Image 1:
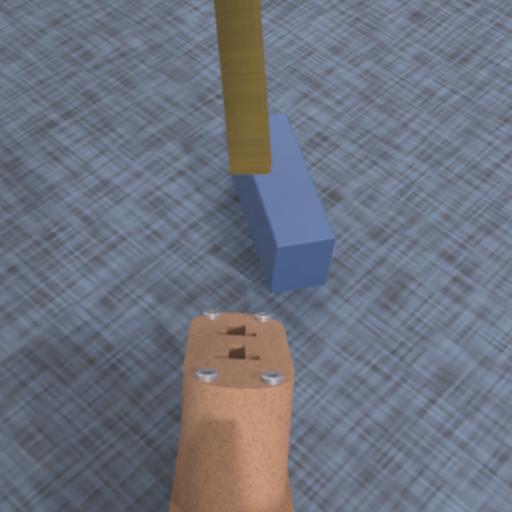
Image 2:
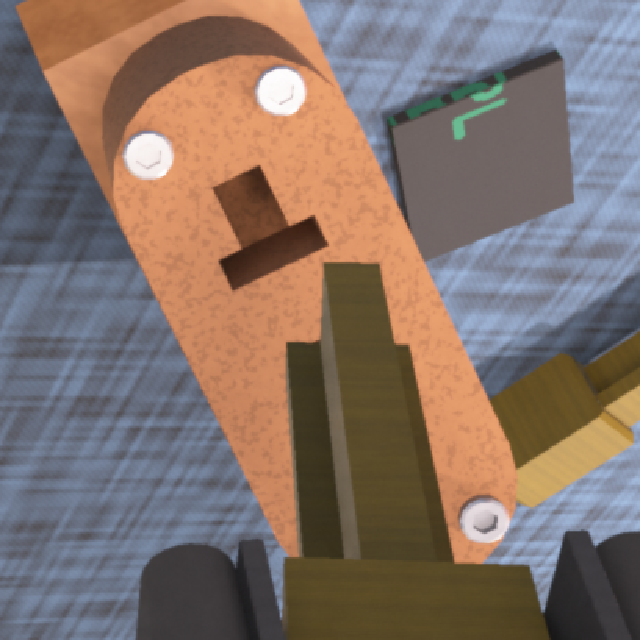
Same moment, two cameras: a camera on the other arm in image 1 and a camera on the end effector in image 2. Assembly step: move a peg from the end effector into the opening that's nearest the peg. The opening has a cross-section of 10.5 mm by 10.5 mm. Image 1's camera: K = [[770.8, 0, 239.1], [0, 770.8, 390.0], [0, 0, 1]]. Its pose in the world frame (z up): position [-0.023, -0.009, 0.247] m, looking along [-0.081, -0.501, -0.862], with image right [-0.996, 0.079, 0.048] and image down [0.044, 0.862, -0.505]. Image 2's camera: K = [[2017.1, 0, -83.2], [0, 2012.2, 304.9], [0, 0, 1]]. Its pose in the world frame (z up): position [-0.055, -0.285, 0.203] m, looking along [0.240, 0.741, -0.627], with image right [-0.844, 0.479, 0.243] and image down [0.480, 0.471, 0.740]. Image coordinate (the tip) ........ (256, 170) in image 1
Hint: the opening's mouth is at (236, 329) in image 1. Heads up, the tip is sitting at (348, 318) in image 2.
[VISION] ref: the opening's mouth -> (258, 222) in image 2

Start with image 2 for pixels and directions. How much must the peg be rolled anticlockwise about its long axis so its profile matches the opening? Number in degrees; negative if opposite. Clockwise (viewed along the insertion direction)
26

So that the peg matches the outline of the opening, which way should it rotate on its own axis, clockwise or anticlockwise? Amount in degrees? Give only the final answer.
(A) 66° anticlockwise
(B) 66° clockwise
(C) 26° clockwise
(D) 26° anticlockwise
D

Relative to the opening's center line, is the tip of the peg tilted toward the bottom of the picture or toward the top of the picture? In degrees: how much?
9° up

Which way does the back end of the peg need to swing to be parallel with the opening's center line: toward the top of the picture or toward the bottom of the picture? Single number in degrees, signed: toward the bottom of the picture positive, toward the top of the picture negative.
-9

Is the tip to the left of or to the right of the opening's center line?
right

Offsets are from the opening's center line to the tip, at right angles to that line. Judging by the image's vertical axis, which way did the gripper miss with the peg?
Up

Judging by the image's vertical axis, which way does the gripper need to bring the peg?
Down

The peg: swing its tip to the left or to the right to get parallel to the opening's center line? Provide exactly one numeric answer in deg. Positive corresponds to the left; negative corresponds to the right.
5

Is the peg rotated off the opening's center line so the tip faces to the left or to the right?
right
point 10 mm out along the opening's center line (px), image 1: (238, 292)
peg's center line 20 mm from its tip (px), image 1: (249, 82)
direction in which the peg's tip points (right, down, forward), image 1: [0.09, 0.89, 0.45]
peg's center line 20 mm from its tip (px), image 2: (365, 433)
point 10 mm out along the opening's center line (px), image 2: (269, 245)
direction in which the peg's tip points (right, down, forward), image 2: [0.13, -0.40, 0.91]
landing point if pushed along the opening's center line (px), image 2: (285, 211)
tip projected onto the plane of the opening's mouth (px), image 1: (247, 330)

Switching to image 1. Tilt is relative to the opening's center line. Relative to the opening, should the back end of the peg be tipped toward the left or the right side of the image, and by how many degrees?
Toward the right side, 8 degrees

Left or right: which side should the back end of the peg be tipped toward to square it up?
Right
